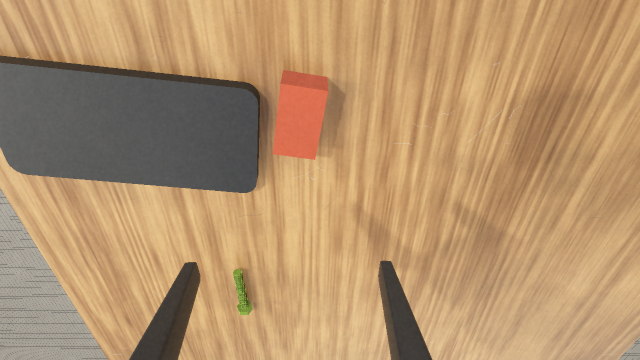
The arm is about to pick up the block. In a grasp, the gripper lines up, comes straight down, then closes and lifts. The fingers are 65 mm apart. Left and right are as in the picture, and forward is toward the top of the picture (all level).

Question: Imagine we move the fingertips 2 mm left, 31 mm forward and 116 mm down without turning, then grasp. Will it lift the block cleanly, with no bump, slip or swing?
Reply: No
